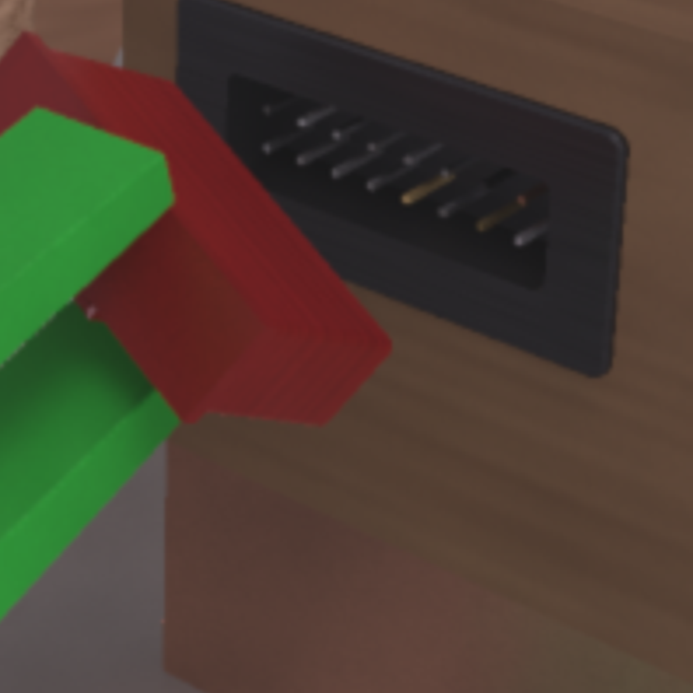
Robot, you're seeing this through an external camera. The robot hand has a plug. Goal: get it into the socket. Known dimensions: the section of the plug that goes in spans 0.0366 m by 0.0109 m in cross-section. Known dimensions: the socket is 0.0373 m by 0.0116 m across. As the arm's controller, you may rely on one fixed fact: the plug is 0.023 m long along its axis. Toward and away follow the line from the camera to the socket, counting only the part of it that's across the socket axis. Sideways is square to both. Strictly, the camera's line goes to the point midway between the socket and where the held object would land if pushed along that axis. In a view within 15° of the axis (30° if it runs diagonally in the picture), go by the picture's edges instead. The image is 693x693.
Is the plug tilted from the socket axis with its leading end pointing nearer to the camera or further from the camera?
further

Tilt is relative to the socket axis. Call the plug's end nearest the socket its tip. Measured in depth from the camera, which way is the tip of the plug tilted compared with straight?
Away from the camera

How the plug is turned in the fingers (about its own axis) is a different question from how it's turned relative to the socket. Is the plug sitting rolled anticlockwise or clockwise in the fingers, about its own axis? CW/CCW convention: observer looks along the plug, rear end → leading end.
clockwise

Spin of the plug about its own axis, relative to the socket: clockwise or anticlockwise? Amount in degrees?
clockwise, 26°

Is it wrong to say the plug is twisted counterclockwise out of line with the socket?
Yes

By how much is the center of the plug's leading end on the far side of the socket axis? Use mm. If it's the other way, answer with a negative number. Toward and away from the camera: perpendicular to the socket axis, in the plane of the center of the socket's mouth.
4.1

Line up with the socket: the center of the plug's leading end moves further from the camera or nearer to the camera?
nearer
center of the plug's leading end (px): (242, 247)
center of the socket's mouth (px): (379, 178)
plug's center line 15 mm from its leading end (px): (150, 229)
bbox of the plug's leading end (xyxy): [100, 75, 398, 431]
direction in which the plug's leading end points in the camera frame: [0.66, 0.18, 0.73]
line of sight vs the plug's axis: 34°
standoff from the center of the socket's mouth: 16.5 mm
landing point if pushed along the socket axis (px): (349, 188)
